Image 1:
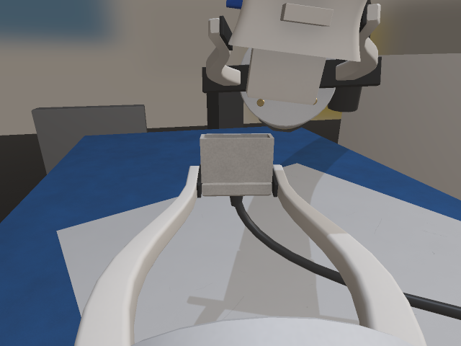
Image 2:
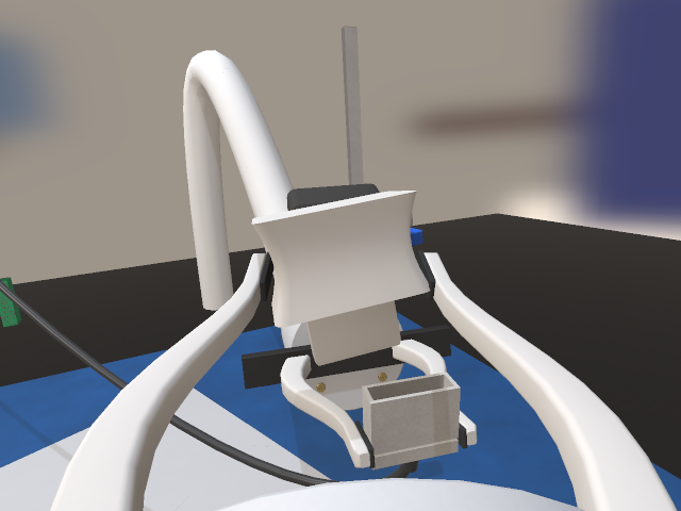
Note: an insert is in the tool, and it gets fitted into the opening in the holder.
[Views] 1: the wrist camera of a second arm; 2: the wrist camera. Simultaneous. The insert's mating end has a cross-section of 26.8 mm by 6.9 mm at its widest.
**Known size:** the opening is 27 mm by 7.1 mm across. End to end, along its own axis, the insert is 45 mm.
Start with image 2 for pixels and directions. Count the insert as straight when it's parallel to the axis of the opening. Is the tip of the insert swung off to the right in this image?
Yes.
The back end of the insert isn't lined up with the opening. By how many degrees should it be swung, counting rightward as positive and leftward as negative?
+9°
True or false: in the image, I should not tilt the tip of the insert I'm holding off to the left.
False
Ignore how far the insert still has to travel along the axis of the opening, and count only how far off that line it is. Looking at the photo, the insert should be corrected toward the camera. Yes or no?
No
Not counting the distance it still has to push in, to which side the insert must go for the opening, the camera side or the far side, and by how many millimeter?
To the far side, 3.9 mm.
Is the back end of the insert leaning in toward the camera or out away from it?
away
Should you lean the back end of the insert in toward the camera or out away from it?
toward
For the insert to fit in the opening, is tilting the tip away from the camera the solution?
Yes
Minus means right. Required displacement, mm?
-16.4 mm
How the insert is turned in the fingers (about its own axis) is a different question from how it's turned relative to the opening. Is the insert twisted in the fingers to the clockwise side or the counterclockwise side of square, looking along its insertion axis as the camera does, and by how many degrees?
the counterclockwise side, 10 degrees
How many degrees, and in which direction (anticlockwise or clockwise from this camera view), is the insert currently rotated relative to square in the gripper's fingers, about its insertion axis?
10°, anticlockwise
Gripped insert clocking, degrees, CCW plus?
+10°
